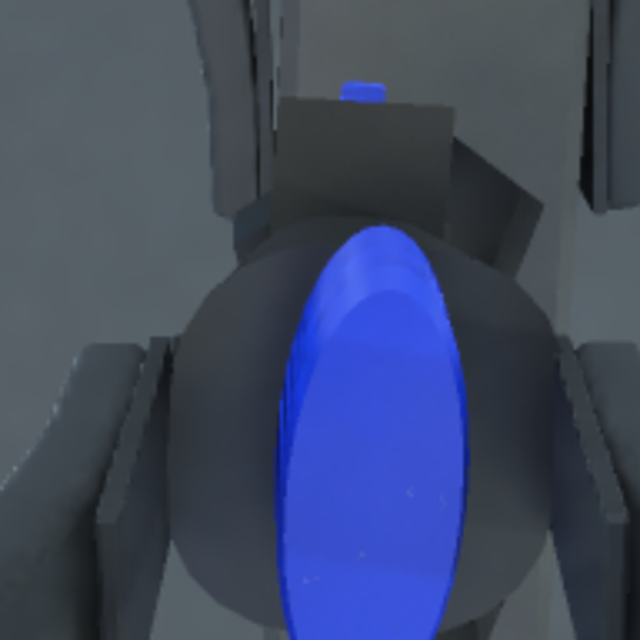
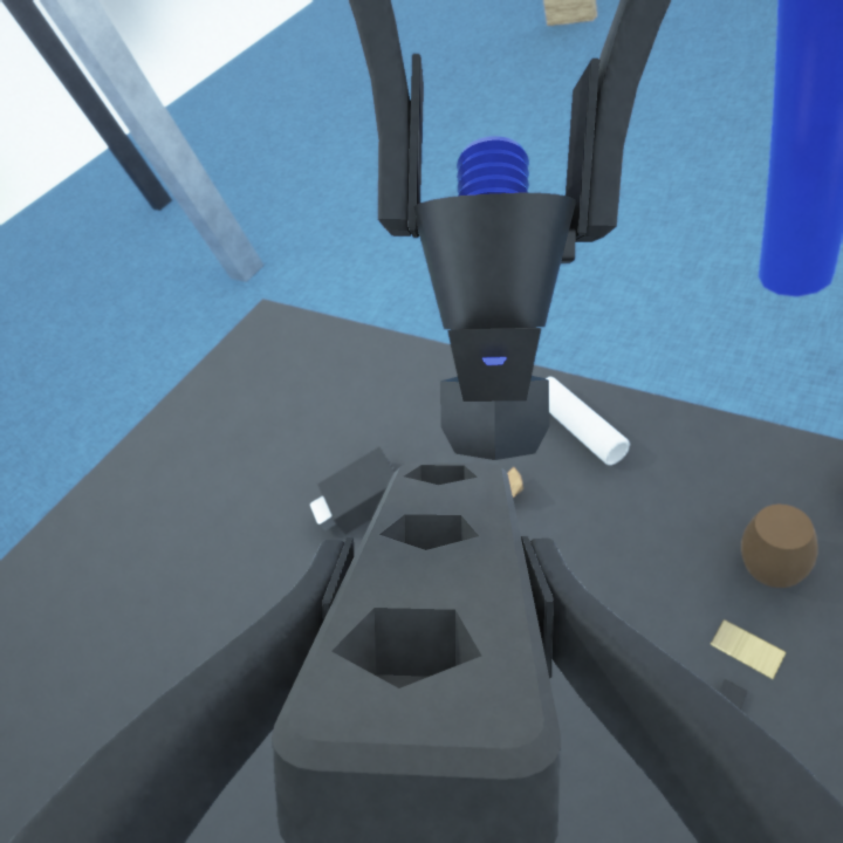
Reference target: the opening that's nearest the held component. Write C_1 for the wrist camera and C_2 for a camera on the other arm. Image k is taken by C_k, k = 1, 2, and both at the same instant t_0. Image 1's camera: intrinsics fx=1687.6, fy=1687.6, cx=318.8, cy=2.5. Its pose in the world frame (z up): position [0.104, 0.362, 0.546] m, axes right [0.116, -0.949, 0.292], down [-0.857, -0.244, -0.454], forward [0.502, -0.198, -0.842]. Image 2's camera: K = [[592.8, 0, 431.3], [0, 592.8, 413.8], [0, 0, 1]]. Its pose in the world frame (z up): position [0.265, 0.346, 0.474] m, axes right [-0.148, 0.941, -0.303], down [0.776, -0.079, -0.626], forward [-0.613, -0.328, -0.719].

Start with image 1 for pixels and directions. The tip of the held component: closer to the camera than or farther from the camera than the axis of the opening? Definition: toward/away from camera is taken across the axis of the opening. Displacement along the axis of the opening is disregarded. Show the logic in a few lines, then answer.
Image 1: leading end at (336, 231), opening at (449, 231)
Image 2: leading end at (494, 450), opening at (430, 529)
Let g be the gap along the axis, d the offset away from image 1's camera, and s the offset to the right in image 1
s ≈ -14.1 mm
In image 1 it looks -3.9 mm out along the axis: 0.33 g + 0.94 d + 0.09 s = -3.9
In image 2 it looks 18.2 mm out along the axis: 0.93 g + 0.36 d - 0.06 s = 18.2
Solving: g = 22.8 mm, d = -10.8 mm
Answer: Closer

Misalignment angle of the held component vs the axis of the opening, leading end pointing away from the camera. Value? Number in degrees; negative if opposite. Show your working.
Leading end at (336, 231)
50 mm back along its center line: (361, 420)
If it were straight, that would be at (354, 406)
The difference has a component of 15.8 px farther from the camera
At about 10.25 px/mm, that's 15.8 / 10.25 = 1.5 mm
Its rear end leans asin(1.5 / 50) = 2° that way, so its leading end points closer to the camera
Answer: -2

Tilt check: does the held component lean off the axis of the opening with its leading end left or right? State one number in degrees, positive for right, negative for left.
0

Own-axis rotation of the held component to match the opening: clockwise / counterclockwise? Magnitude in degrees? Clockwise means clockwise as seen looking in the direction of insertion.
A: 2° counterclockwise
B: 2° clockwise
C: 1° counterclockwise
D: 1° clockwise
A

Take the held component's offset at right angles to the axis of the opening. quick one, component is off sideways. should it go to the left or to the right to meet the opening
to the right
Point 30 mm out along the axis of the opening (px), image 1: (474, 313)
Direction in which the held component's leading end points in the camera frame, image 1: [-0.04, -0.21, 0.98]
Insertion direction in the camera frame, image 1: [-0.02, -0.19, 0.98]
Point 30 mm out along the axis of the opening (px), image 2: (428, 415)
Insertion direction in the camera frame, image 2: [0.01, 0.98, 0.18]
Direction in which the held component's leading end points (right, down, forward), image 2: [0.02, 0.99, 0.15]
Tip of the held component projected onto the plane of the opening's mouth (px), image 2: (494, 541)
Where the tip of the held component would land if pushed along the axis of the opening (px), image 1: (330, 177)
